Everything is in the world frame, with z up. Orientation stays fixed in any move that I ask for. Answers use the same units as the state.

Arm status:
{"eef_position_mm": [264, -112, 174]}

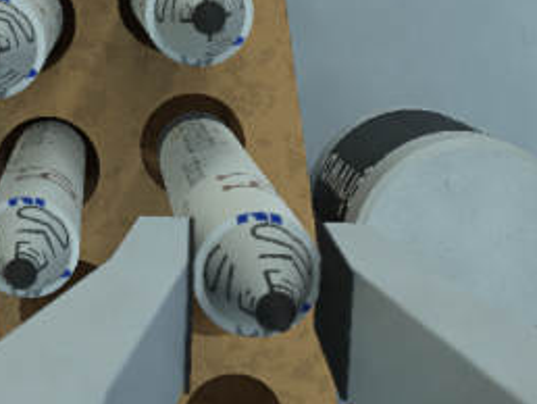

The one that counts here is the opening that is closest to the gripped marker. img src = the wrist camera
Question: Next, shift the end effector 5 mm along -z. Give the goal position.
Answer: [264, -112, 169]
